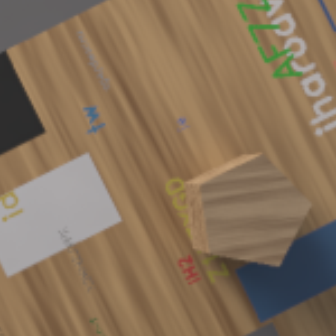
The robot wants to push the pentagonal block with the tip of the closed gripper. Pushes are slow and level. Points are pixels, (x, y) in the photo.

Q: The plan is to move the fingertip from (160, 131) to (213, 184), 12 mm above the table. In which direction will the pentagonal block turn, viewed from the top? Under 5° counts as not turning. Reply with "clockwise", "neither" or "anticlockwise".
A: neither
